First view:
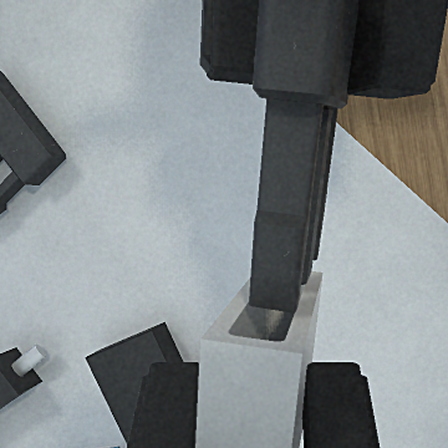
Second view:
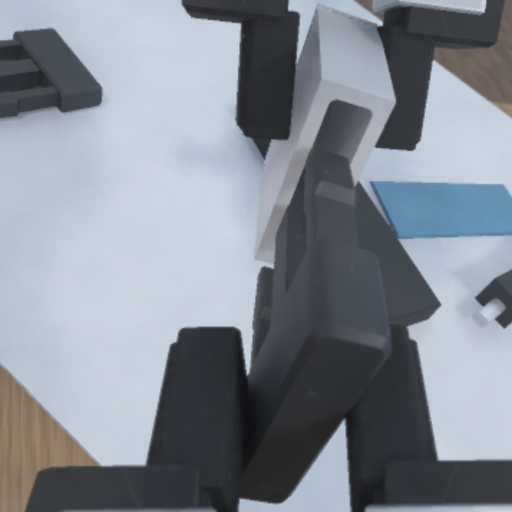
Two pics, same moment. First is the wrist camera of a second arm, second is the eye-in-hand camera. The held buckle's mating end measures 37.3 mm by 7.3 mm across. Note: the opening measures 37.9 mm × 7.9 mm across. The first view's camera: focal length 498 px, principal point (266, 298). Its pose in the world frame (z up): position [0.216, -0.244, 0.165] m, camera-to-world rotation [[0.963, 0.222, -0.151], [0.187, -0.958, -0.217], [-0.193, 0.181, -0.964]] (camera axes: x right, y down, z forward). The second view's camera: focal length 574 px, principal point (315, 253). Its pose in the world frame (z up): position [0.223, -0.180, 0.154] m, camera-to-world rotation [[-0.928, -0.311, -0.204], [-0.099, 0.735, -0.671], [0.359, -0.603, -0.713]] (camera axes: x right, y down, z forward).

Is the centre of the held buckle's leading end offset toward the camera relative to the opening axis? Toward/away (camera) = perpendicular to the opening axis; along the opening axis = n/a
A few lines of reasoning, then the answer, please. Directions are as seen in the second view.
The second view: leading end at (299, 223), opening at (316, 189)
The first view: leading end at (288, 276), opening at (276, 298)
Let g be the gap along the axis, d the offset away from the second view's camera, and s the offset to the right in the second view
s ≈ -3.4 mm
In the second view it looks 6.4 mm out along the axis: 0.61 g + 0.79 d + 0.02 s = 6.4
In the first view it looks 4.0 mm out along the axis: 0.95 g + 0.29 d - 0.06 s = 4.0
Solving: g = 2.0 mm, d = 6.7 mm
So: No
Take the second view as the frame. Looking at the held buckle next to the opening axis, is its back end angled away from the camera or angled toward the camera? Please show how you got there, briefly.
If it were straight, the held buckle would be seen about 41° from end-on
It's seen about 37° from end-on
Its back end leans 41 - 37 = 4° toward the camera, so its leading end points away from the camera
So: Toward
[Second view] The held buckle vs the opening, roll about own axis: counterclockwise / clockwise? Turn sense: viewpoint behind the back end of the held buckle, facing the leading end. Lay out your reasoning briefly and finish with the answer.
Across its leading end, its midline runs from (281, 218) to (317, 228)
Matched to the opening, that would run from (281, 218) to (317, 227)
So it's rolled about 2° clockwise
So: Clockwise
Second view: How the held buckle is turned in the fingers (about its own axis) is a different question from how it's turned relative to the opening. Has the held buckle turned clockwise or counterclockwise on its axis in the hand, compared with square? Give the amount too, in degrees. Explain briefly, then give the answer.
Across its leading end, its midline runs from (281, 218) to (317, 228)
Square in the fingers, that would run from (280, 223) to (318, 223)
So it's rolled about 20° clockwise
So: 20 degrees clockwise
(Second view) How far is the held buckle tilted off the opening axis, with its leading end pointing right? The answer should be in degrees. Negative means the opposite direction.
0
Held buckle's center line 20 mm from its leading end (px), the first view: (301, 163)
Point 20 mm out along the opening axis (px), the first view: (287, 176)
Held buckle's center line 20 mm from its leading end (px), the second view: (299, 295)
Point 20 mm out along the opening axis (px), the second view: (319, 264)
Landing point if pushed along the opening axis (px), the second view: (299, 216)
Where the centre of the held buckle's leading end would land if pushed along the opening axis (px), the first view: (287, 287)
